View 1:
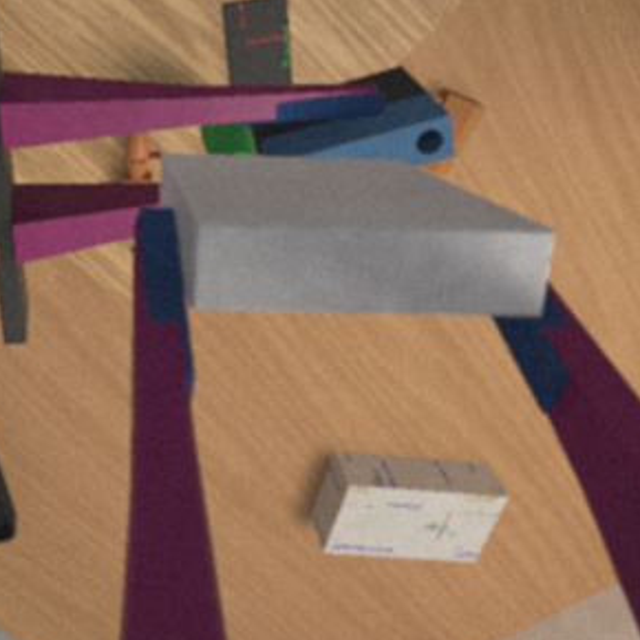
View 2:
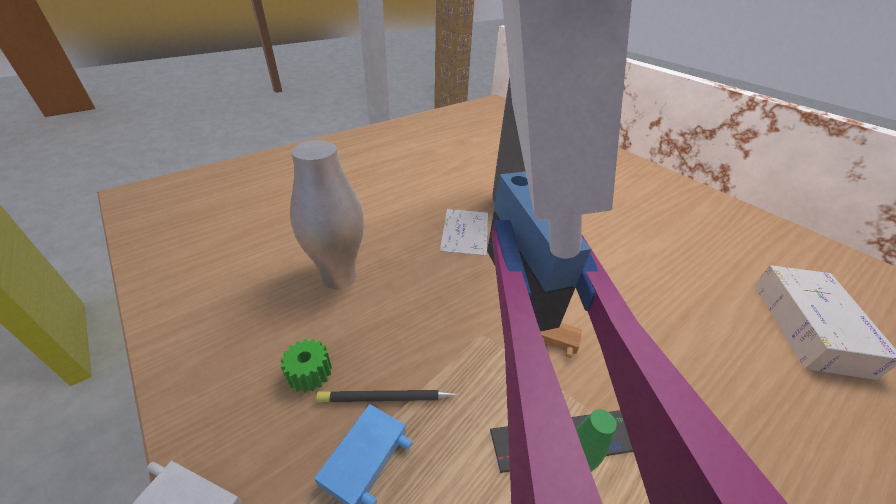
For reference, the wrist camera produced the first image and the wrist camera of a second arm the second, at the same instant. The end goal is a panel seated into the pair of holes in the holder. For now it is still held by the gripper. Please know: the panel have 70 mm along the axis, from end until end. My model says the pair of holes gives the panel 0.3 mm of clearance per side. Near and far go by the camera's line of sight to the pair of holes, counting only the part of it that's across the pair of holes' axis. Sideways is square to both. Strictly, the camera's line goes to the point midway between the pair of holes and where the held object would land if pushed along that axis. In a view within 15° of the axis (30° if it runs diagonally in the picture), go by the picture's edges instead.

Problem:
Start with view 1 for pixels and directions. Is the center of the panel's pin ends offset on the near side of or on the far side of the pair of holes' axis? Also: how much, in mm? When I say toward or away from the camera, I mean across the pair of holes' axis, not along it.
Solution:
near side, 19.5 mm

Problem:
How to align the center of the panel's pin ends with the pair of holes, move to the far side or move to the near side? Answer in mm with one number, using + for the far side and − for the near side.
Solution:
19.5

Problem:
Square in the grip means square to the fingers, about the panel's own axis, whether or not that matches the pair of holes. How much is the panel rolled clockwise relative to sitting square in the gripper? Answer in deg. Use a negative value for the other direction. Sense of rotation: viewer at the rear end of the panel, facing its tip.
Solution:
0

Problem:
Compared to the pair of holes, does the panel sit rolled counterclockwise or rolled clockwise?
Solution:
clockwise

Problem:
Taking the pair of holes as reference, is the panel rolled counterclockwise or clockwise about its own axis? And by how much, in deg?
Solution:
clockwise, 19°

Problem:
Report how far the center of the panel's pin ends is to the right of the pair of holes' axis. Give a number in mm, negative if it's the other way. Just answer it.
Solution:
-19.1

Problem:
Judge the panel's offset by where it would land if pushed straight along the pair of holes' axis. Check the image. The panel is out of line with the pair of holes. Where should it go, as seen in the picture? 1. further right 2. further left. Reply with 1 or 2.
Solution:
1

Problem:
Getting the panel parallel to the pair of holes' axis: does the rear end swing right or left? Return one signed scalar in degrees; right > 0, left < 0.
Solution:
-8

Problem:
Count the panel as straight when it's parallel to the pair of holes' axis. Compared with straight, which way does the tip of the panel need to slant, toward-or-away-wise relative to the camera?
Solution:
Toward the camera
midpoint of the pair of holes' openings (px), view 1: x=363, y=160
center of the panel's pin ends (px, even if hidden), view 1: x=265, y=173
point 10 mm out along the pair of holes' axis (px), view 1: x=375, y=179
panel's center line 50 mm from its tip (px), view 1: x=330, y=232
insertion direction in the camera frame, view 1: [-0.04, -0.52, 0.86]
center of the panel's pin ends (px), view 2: x=552, y=202
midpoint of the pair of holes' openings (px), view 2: x=540, y=207
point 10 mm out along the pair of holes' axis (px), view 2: x=548, y=179
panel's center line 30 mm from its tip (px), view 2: x=547, y=56
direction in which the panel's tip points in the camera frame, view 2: [0.21, 0.72, 0.66]
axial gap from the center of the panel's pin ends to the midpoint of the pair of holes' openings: 20.4 mm
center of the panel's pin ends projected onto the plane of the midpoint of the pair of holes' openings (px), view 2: x=533, y=268
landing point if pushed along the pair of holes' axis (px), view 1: x=248, y=135
